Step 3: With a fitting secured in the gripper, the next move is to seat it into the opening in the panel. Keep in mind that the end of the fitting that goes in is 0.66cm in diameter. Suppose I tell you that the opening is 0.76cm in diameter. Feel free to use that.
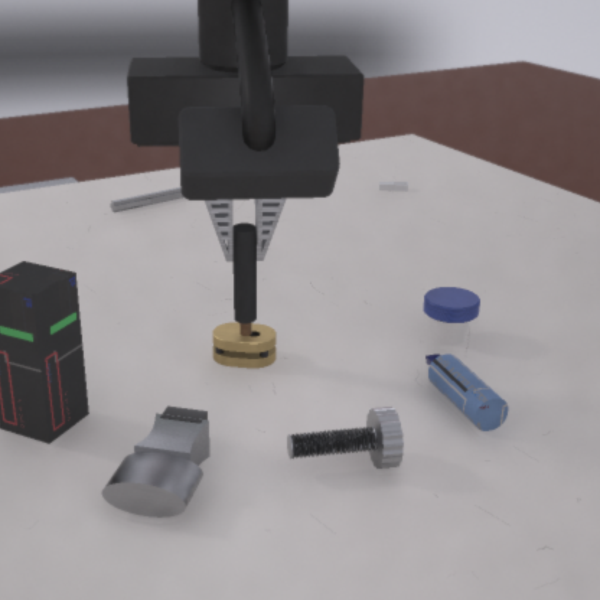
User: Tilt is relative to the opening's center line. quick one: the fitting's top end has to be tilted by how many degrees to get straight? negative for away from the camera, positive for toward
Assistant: -4.2°
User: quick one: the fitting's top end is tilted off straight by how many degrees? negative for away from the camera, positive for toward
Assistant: +4.2°
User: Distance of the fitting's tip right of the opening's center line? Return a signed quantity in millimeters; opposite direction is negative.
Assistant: -4.8
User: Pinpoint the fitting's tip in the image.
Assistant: (245, 333)
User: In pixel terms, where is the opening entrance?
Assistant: (254, 333)
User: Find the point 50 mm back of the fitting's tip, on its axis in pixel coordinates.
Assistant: (244, 254)
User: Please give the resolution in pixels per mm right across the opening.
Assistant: 1.7
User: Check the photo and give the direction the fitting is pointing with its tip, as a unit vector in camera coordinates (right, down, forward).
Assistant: [0.00, 0.85, 0.52]
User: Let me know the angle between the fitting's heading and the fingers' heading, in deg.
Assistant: 4.3 degrees
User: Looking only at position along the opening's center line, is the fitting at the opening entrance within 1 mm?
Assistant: yes
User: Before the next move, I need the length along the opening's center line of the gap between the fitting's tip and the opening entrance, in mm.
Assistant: 0.4 mm
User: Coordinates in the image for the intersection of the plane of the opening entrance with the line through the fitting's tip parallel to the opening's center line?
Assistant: (245, 334)
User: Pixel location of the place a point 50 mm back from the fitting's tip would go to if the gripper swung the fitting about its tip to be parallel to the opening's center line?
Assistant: (245, 251)
